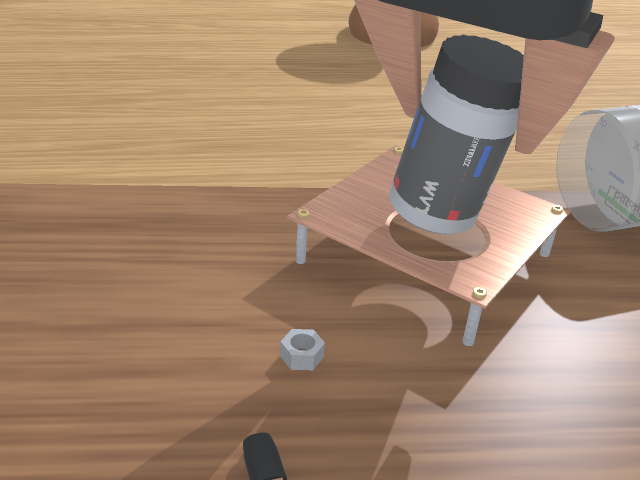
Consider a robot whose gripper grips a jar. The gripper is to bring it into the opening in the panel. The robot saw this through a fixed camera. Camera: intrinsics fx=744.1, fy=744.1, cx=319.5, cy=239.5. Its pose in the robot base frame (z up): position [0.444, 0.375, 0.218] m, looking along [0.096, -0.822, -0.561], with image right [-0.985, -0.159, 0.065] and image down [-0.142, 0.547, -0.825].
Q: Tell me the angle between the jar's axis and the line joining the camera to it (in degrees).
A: 56.7

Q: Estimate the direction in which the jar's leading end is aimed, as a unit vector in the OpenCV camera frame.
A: [-0.21, 0.76, 0.62]

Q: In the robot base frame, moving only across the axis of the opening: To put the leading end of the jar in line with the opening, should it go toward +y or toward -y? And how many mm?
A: 3 mm +y

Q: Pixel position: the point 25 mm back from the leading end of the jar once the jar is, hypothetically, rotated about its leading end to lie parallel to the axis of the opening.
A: (439, 160)

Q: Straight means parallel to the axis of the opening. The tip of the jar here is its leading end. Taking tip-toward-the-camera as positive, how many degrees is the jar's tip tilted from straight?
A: -3.1 degrees

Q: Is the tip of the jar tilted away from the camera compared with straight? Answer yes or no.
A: yes

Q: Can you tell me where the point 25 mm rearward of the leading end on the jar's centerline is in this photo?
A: (448, 164)

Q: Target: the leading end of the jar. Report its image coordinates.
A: (431, 207)

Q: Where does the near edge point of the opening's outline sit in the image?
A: (432, 258)

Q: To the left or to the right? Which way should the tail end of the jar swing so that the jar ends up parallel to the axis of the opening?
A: Left

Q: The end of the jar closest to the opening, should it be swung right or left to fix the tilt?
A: It should be swung right.

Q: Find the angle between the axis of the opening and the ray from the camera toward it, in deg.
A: 57.7

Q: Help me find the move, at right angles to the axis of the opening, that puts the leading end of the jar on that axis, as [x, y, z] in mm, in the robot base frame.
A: [-4.5, 3.1, 0.0]

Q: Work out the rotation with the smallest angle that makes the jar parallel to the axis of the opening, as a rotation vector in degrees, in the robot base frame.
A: [4, 9, 0]

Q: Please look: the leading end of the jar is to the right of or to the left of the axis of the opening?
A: Left

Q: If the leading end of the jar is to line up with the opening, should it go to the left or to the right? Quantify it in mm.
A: 5 mm right

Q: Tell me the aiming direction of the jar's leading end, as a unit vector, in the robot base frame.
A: [0.16, -0.06, -0.99]

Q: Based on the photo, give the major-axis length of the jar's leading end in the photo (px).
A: 82

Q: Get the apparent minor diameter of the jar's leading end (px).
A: 45

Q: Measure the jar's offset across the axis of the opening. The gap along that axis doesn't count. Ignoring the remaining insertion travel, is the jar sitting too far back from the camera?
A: Yes.

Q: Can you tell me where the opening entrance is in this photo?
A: (437, 231)

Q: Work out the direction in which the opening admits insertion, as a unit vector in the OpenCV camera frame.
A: [-0.06, 0.83, 0.56]

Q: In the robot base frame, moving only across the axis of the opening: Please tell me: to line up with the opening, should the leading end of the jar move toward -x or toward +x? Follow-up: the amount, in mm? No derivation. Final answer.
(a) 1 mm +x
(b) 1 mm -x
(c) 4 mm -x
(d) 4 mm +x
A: c

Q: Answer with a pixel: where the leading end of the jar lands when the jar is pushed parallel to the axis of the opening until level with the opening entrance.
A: (428, 226)
